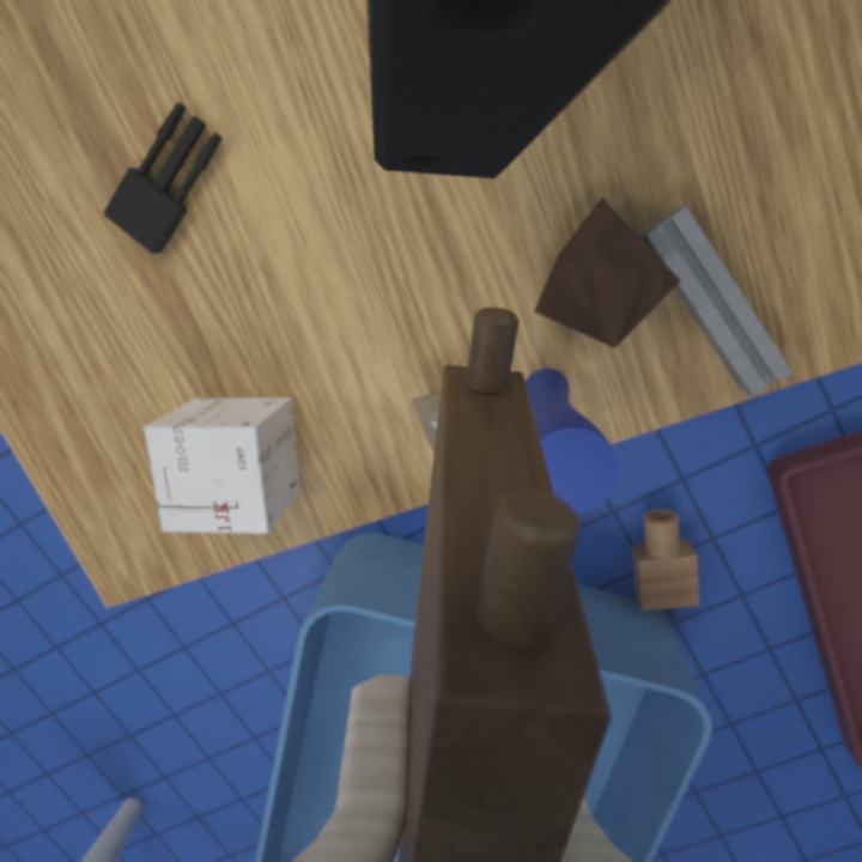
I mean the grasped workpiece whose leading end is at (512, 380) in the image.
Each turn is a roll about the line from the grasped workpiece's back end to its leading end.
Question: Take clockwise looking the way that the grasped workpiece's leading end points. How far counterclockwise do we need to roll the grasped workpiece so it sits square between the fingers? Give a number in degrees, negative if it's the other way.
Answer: -1

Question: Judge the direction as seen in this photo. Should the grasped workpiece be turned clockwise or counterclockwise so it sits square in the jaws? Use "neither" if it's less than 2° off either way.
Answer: neither

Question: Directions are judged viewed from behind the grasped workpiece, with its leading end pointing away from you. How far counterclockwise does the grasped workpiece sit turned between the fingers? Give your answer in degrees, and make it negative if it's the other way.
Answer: 1

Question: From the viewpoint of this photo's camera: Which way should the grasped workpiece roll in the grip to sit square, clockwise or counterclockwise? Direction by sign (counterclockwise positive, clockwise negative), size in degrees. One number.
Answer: 1
